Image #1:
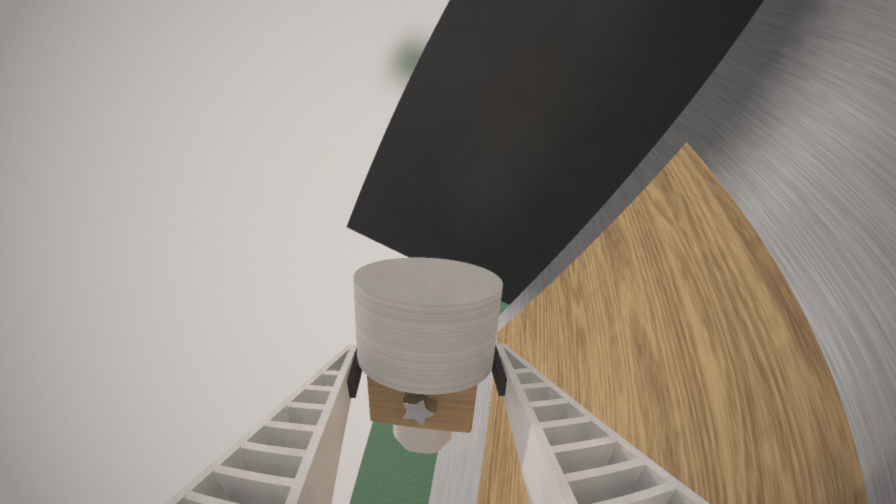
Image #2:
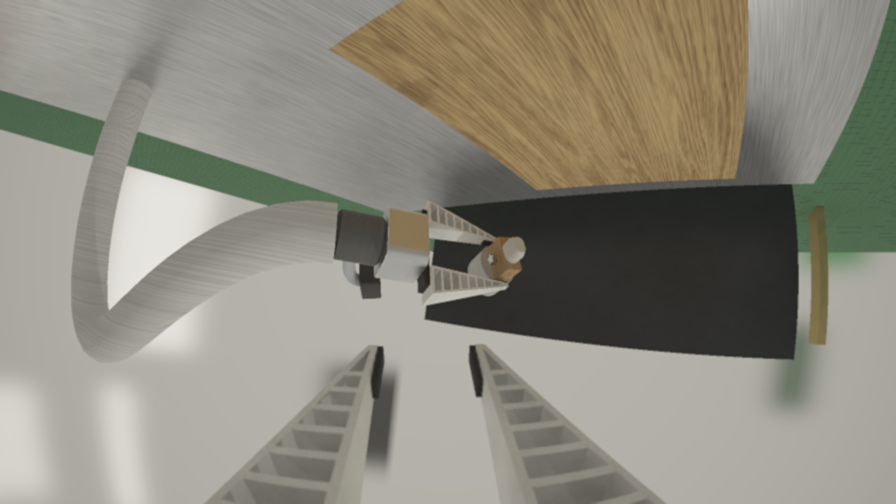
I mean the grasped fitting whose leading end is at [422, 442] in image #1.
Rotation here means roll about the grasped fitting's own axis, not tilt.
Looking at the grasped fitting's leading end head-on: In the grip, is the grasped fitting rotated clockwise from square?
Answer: No
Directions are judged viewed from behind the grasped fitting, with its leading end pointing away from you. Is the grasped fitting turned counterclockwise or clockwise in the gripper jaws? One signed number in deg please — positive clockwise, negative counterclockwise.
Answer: 8
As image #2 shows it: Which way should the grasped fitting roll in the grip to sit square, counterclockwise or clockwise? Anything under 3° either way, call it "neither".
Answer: Clockwise
